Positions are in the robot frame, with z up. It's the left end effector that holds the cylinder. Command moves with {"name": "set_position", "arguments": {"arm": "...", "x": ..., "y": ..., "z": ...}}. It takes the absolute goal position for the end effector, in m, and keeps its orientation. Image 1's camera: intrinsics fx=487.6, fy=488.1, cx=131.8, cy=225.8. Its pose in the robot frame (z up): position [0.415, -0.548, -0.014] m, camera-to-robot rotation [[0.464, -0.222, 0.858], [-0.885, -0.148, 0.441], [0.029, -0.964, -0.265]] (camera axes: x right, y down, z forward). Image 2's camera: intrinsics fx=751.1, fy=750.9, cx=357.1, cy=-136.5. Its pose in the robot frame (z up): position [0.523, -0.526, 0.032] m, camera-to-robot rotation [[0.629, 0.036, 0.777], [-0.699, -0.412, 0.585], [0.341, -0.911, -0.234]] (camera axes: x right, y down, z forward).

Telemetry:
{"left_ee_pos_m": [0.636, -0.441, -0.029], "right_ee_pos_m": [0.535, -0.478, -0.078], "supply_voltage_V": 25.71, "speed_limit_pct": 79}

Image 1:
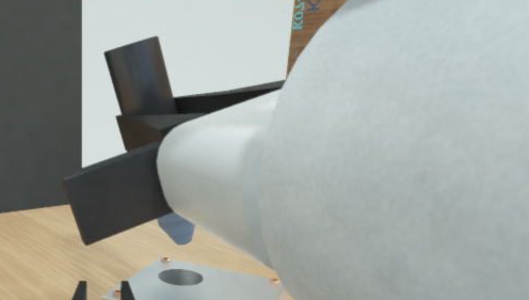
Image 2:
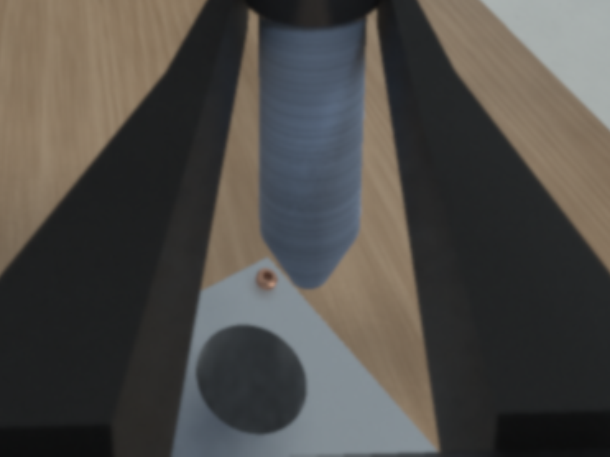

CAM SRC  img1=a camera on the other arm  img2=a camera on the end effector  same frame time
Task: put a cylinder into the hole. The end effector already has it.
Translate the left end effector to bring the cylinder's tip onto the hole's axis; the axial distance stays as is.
{"name": "set_position", "arguments": {"arm": "left", "x": 0.621, "y": -0.446, "z": -0.029}}
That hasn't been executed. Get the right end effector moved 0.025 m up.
{"name": "set_position", "arguments": {"arm": "right", "x": 0.535, "y": -0.478, "z": -0.053}}
